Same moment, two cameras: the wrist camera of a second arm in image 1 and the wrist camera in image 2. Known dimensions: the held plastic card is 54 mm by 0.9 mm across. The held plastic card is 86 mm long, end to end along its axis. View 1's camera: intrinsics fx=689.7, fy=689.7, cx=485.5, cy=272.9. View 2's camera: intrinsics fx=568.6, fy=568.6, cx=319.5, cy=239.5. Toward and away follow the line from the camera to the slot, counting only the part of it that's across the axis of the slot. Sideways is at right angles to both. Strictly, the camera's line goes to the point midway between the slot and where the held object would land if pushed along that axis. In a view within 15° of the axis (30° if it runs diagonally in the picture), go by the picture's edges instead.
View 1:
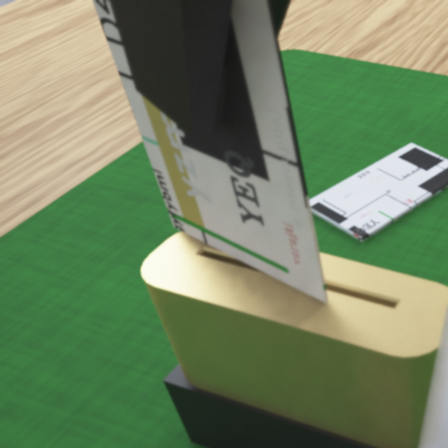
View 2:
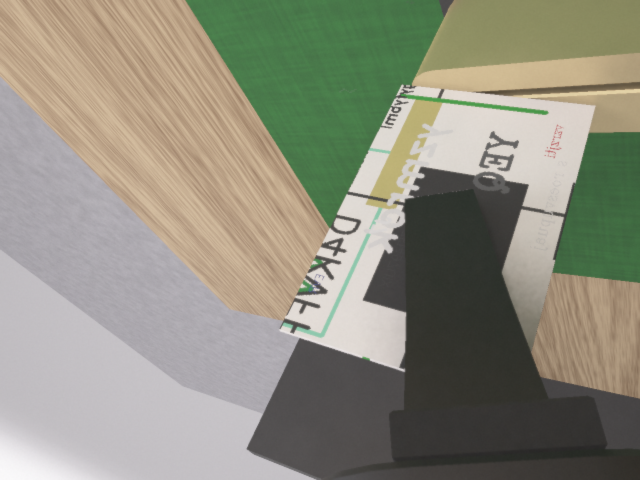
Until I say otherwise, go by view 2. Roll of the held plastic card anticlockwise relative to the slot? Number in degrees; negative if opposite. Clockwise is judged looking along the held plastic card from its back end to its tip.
-12
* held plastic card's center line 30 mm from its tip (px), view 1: (217, 159)
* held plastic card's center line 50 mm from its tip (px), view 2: (438, 233)

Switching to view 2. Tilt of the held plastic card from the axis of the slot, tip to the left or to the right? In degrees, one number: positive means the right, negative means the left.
0
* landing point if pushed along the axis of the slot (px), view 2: (492, 94)
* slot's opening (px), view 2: (543, 92)
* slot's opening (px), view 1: (294, 276)

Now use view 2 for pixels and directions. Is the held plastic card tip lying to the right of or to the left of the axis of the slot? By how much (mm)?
left, 12.7 mm

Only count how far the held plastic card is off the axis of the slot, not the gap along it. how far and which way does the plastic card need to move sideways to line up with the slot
12.7 mm right
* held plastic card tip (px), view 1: (246, 262)

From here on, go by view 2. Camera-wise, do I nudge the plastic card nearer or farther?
nearer
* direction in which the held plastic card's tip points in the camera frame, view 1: [-0.01, 0.75, 0.66]
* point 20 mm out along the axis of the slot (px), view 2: (526, 145)
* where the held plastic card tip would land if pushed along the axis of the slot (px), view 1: (246, 262)
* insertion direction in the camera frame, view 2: [0.40, -0.79, 0.46]
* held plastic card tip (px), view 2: (492, 95)
